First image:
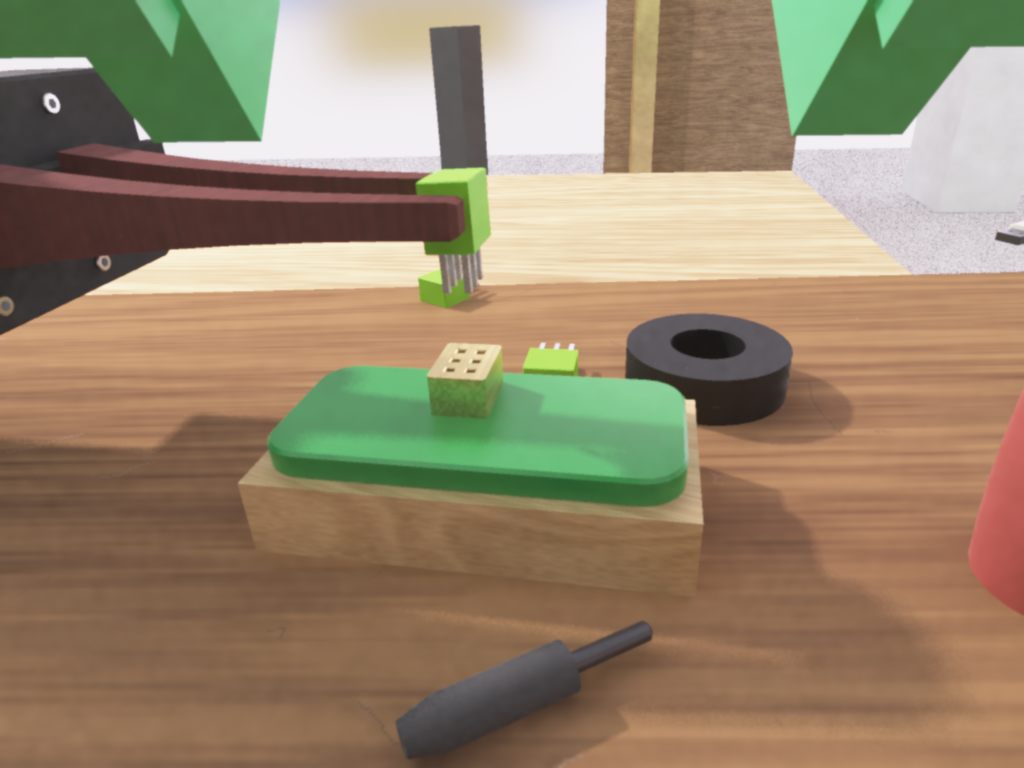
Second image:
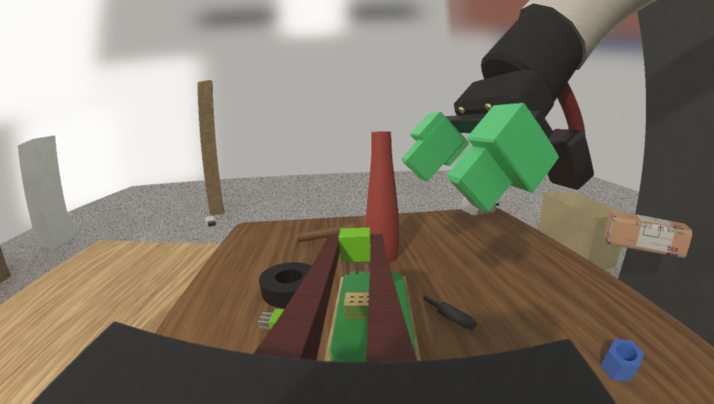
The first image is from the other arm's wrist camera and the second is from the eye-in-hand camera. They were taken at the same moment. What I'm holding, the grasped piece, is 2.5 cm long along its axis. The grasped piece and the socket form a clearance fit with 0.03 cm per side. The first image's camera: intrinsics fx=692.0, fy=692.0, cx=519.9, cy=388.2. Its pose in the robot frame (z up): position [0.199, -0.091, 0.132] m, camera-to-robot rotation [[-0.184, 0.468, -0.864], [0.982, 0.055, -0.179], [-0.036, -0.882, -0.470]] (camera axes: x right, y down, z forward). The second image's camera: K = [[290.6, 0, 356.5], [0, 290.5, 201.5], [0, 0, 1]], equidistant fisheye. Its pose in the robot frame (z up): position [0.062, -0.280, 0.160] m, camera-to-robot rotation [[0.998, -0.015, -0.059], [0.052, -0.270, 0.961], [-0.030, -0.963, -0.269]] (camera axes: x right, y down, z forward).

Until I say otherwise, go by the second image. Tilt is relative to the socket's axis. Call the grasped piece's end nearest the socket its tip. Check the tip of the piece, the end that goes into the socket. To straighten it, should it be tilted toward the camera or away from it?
Toward the camera
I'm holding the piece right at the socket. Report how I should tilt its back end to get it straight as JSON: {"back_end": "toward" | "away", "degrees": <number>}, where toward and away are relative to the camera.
{"back_end": "away", "degrees": 2.1}
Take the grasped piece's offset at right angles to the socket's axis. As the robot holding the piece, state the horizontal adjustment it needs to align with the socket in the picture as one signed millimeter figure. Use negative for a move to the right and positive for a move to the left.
-1.4 mm
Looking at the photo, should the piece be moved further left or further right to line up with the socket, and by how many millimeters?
Further right, 1.4 mm
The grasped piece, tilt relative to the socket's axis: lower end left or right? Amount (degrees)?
Right, 1.9°
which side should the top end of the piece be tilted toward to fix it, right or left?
right
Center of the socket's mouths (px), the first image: (465, 360)
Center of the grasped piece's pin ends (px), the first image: (463, 285)
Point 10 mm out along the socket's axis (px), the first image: (462, 322)
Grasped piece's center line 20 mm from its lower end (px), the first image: (454, 197)
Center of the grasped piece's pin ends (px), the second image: (357, 271)
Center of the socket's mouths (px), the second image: (360, 298)
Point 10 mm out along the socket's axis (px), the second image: (360, 284)
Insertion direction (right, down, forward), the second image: [0.03, 0.96, 0.27]
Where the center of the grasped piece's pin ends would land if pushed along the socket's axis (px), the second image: (358, 298)
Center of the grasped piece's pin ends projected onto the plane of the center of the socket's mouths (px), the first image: (469, 358)
